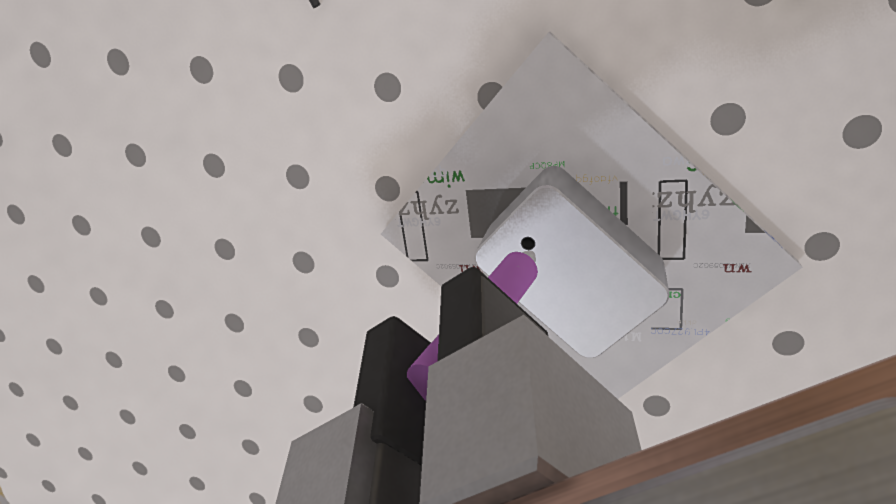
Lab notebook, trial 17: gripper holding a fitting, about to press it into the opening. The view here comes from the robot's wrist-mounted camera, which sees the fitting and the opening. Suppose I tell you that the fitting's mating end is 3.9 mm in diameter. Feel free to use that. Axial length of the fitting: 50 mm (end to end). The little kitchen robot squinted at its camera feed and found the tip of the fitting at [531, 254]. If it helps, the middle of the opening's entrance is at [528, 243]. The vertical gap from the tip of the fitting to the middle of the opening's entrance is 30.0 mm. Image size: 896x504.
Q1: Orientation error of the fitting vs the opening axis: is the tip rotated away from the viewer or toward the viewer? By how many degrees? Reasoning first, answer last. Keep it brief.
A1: Tip at [531, 254]
30 mm back along its center line: [476, 323]
If it were straight, that would be at [511, 314]
The difference has a component of 22.6 px away from the viewer
At about 4.25 px/mm, that's 22.6 / 4.25 = 5.3 mm
Its back end leans asin(5.3 / 30) = 10° that way, so its tip points toward the viewer
So: Toward, 10 degrees
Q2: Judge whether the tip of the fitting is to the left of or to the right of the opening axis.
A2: Right
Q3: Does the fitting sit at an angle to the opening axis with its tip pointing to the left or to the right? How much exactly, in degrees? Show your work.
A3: Tip at [531, 254]
30 mm back along its center line: [476, 323]
If it were straight, that would be at [511, 314]
The difference has a component of 30.8 px to the left
At about 5.02 px/mm, that's 30.8 / 5.02 = 6.1 mm
Its back end leans asin(6.1 / 30) = 12° that way, so its tip points to the right
So: Right, 12 degrees
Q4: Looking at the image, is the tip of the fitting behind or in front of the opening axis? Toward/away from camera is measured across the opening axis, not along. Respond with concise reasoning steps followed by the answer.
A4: Tip at [531, 254], opening at [528, 243]
Gap along the axis ≈ 30.0 mm
Pushed straight in, it lands at [545, 212]
Its miss has a component of 34.5 px toward the viewer
Scale that way ≈ 3.17 px/mm
Offset = 34.5 / 3.17 = 10.9 mm
So: In front
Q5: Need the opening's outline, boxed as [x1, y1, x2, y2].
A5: [521, 237, 535, 249]
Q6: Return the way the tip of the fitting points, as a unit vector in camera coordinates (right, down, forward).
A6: [0.48, -0.47, 0.74]
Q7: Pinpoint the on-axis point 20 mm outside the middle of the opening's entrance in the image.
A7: [517, 272]
